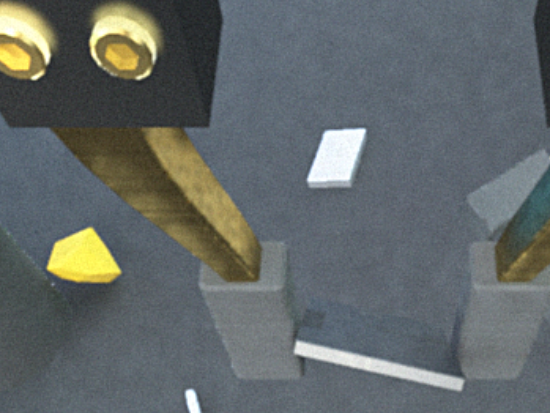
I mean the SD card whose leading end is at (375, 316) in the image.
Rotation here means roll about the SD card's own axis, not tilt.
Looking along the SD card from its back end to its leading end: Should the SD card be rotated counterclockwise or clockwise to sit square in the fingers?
Counterclockwise

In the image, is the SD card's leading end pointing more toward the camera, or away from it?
Away
